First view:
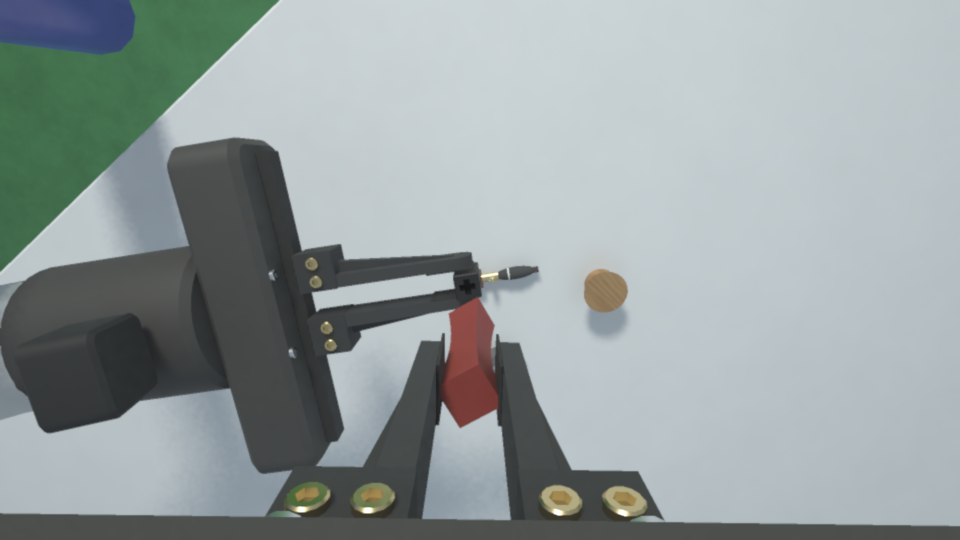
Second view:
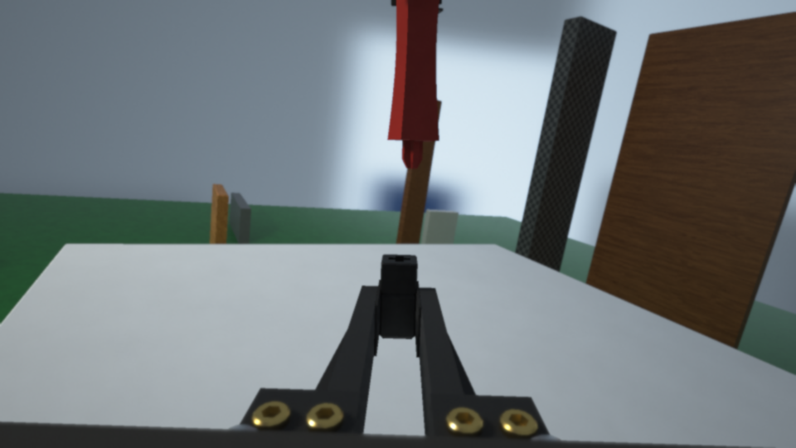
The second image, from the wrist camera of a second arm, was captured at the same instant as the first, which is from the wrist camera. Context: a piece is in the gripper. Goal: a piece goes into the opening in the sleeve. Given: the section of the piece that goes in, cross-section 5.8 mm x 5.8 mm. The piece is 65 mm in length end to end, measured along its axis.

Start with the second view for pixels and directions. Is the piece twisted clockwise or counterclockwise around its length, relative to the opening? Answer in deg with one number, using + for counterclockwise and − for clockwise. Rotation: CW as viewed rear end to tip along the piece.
21
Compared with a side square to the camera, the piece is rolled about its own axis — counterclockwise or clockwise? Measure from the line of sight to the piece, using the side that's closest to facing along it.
counterclockwise
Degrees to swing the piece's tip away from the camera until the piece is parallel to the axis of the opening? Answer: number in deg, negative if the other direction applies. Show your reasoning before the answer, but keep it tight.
Tip at (411, 168)
30 mm back along its center line: (415, 60)
If it were straight, that would be at (415, 60)
The difference has a component of 0.1 px closer to the camera
At about 0.8 px/mm, that's 0.1 / 0.8 = 0.1 mm
Its rear end leans asin(0.1 / 30) = 0° that way
So: 0
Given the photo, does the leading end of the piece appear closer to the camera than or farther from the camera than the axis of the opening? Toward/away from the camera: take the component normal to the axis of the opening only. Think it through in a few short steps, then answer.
The second view: tip at (411, 168), opening at (399, 258)
The first view: tip at (472, 312), opening at (467, 287)
Let g be the gap along the axis, d the offset away from the second view's camera, and s the offset to the right in the second view
s ≈ 2.8 mm
In the second view it looks 26.5 mm out along the axis: 0.97 g + 0.26 d = 26.5
In the first view it looks 2.1 mm across the axis (right is positive): 0.98 d + 0.2 s = 2.1
Solving: g = 26.9 mm, d = 1.6 mm
So: farther
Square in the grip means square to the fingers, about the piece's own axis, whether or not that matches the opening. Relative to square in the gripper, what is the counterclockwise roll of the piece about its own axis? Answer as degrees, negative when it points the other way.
31
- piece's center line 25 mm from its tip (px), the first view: (471, 336)
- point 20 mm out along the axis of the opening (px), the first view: (466, 300)
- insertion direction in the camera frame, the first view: [-0.01, -0.21, 0.98]
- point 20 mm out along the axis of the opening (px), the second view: (401, 192)
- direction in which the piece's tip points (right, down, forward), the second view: [-0.03, 0.98, 0.18]
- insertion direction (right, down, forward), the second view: [-0.03, 0.98, 0.18]
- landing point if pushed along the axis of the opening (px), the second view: (408, 257)
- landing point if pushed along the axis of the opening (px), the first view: (472, 292)
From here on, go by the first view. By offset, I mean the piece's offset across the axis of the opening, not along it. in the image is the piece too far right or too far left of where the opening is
too far right
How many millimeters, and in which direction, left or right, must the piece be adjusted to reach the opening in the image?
2.0 mm, left
